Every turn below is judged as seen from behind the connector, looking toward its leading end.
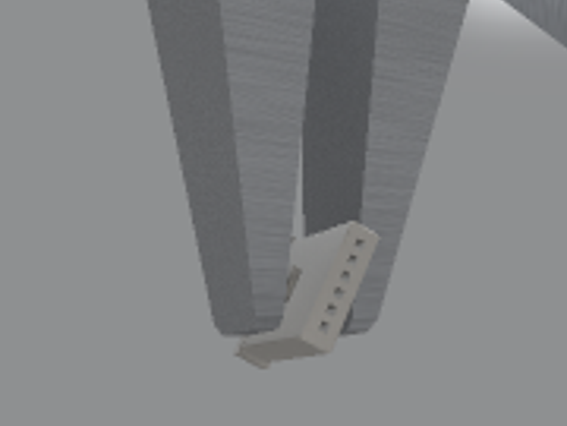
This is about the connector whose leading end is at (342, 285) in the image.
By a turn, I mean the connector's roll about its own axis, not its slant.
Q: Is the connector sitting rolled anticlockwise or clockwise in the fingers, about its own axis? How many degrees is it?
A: Anticlockwise, 24.2 deg
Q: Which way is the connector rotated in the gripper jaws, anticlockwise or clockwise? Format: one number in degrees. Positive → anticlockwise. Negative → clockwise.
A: 24.2
